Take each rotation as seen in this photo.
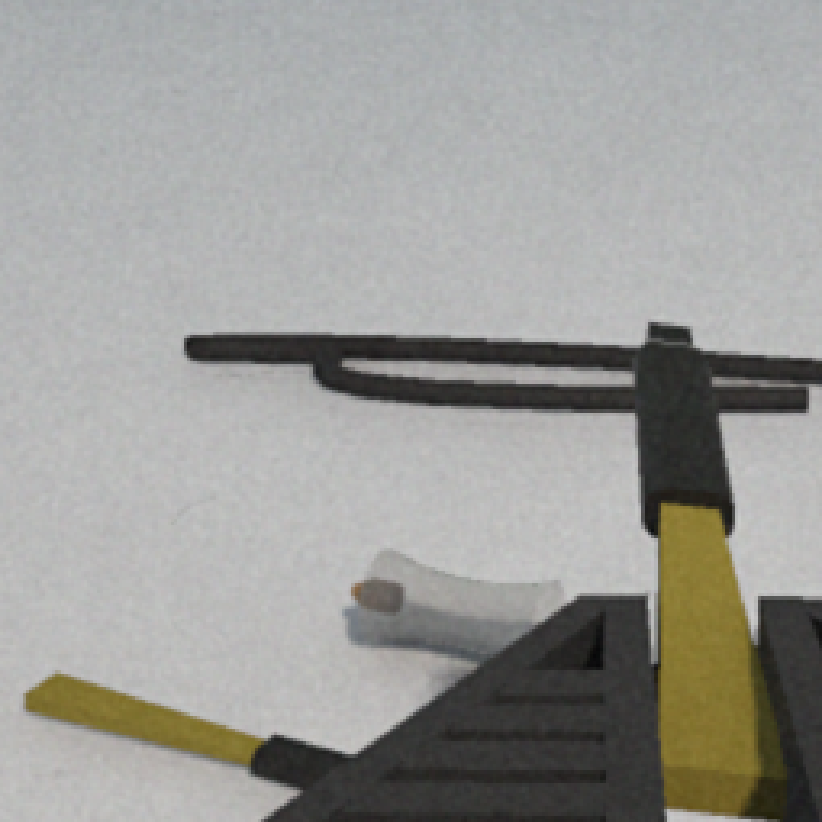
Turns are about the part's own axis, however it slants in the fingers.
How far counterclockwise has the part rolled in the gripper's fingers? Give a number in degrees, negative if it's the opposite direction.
-7
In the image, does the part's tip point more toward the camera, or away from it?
away
